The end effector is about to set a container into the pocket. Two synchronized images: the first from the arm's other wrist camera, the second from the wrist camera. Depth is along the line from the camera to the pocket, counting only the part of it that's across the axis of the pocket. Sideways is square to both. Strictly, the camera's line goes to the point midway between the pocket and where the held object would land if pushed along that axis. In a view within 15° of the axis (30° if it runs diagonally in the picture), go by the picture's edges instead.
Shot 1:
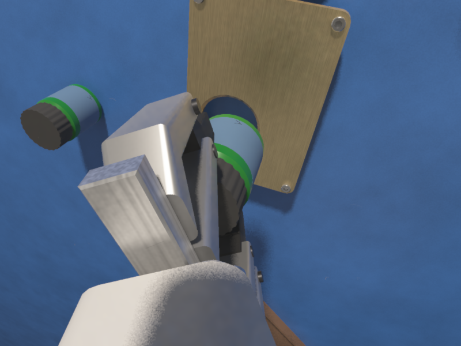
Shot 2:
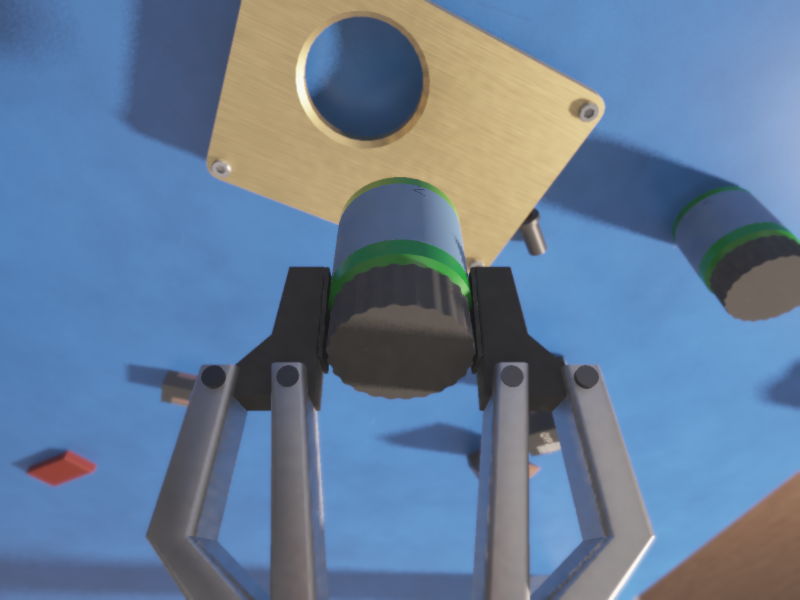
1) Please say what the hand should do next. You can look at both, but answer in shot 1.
Shift the container 0.0069 m left and 0.0233 m to the far side. Then slide it straight in.
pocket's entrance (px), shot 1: (227, 126)
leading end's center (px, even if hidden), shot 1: (231, 144)
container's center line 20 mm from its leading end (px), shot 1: (219, 166)
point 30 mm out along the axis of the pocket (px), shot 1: (212, 150)
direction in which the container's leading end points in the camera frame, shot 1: [0.27, -0.58, 0.77]
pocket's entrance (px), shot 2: (363, 85)
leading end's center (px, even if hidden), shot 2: (399, 225)
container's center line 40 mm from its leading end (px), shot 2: (400, 333)
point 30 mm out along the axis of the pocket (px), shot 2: (357, 124)
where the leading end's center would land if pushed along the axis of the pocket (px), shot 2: (399, 149)
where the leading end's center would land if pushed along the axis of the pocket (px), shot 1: (254, 104)

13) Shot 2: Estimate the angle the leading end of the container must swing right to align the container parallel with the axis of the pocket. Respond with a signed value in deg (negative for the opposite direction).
0.7
